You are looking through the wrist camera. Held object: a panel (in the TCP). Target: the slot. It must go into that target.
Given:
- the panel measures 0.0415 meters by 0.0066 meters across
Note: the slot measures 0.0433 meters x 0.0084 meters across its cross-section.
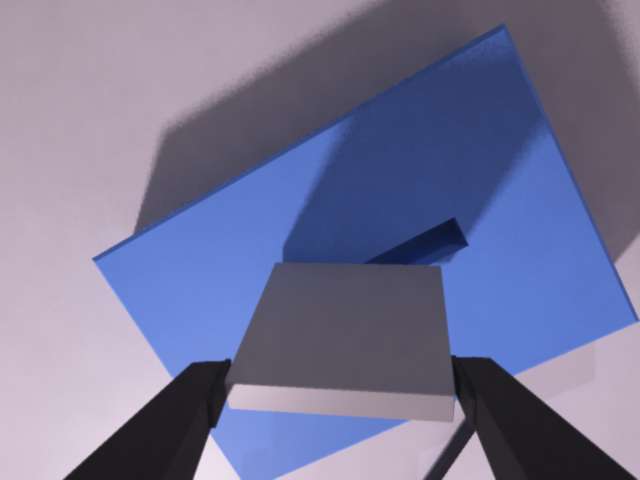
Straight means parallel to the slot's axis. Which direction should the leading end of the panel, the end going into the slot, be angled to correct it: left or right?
left
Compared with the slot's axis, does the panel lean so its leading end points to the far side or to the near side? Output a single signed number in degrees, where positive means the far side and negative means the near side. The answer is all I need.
-13
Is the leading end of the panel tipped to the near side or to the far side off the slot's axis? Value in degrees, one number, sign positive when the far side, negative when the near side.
-13
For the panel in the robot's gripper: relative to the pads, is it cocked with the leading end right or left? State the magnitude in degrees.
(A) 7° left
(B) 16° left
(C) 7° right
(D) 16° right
C
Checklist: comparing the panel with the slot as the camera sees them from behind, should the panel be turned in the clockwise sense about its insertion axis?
No
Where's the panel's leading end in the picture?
(356, 274)
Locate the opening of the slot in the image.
(384, 269)
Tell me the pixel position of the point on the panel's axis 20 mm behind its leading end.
(349, 321)
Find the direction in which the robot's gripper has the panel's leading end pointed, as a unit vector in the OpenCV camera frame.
[0.14, -0.47, 0.87]
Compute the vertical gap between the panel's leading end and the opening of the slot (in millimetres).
3.5
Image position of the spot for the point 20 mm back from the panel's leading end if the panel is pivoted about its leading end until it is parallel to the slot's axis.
(355, 303)
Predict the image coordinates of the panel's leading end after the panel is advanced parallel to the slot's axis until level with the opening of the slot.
(356, 270)
